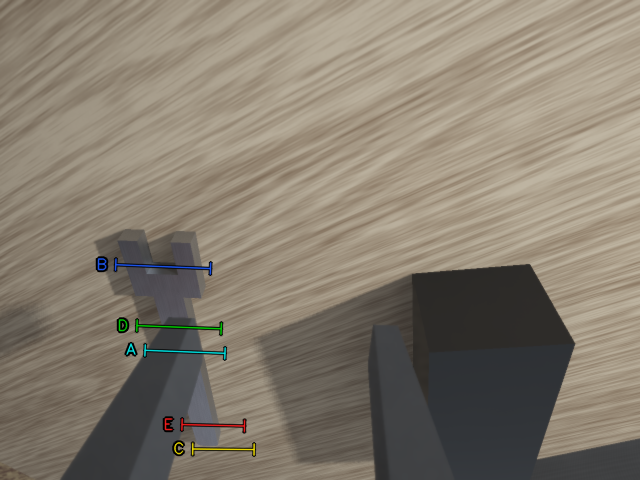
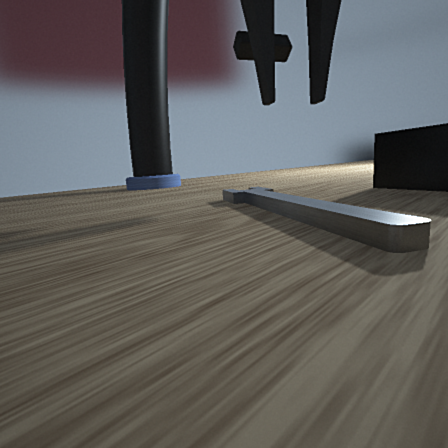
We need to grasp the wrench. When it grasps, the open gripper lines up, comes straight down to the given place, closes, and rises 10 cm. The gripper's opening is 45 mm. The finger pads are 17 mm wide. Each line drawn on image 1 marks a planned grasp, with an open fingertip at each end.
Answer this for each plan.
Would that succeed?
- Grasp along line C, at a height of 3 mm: No
